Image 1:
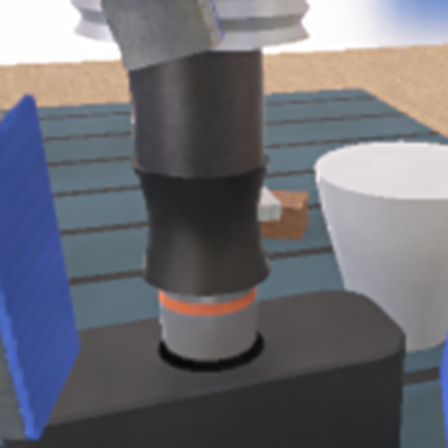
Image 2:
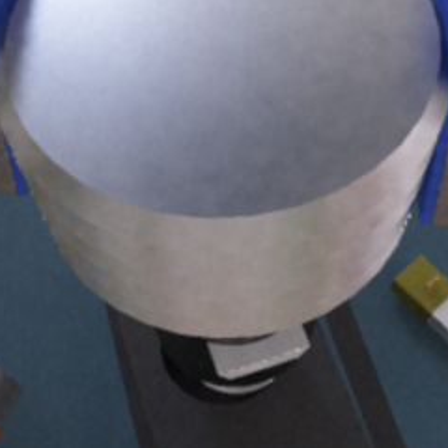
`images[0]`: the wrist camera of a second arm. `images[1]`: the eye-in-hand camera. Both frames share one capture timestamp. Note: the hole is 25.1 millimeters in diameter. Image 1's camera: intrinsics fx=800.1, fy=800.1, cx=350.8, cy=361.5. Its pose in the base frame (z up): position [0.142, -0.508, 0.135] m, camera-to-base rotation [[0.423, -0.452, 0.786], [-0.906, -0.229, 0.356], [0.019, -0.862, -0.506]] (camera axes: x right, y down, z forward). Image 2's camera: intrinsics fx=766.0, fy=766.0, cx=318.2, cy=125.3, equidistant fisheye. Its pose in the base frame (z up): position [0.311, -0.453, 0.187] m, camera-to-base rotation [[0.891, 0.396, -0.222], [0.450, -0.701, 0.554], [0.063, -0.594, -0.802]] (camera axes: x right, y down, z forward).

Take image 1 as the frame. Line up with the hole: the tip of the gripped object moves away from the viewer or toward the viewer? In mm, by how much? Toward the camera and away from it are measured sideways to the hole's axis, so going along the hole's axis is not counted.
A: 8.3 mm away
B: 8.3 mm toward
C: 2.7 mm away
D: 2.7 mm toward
D
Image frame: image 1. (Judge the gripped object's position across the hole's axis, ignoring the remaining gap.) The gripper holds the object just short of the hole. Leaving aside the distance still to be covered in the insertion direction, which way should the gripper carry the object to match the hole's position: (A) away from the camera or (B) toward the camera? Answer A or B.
B
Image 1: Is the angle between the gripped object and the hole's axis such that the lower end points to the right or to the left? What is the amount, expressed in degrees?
Left, 1 degree
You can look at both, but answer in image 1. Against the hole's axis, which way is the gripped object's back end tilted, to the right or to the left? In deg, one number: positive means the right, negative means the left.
1
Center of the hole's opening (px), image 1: (211,345)
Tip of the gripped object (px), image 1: (210,338)
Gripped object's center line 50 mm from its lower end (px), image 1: (199,125)
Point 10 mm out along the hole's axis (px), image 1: (208,307)
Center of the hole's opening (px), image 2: (222,344)
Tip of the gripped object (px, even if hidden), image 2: (236,341)
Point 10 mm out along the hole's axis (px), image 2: (220,326)
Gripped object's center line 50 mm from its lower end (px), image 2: (229,225)
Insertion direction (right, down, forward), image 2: [-0.06, 0.59, 0.80]
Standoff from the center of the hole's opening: 0.4 mm
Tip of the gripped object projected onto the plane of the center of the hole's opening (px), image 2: (236,342)
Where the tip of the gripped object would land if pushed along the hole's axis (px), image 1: (210,339)
